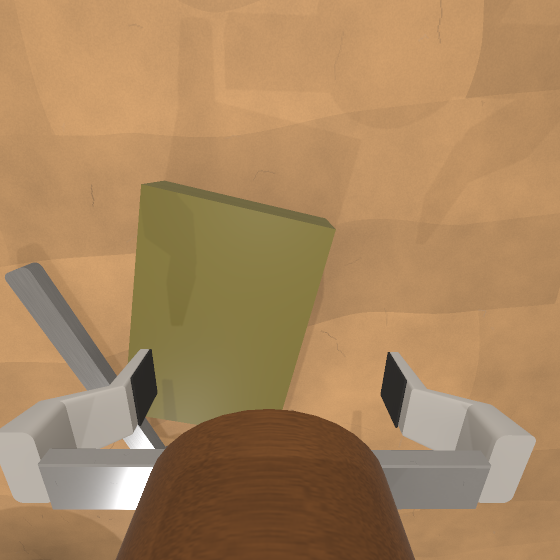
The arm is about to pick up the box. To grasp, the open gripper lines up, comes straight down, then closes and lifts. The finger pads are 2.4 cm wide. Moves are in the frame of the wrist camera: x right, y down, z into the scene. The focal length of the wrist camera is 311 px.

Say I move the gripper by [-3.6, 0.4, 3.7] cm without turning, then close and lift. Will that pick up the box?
Yes.
